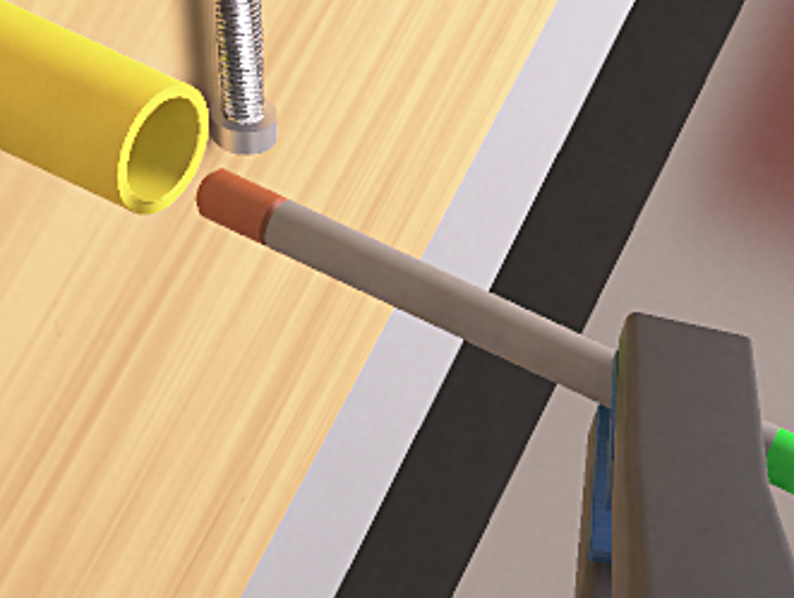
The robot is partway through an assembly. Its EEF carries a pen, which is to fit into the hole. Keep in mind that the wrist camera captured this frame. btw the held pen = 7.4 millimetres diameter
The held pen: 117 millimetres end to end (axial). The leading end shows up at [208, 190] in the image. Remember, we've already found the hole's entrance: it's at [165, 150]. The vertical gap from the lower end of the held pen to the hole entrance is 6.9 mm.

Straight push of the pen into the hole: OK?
Yes. It's lined up and straight, so push it straight in.
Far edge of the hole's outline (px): [192, 163]
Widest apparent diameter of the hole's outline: 110 px
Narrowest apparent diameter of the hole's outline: 62 px
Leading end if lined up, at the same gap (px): [208, 170]
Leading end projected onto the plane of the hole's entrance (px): [165, 170]
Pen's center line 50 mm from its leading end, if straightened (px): [525, 338]
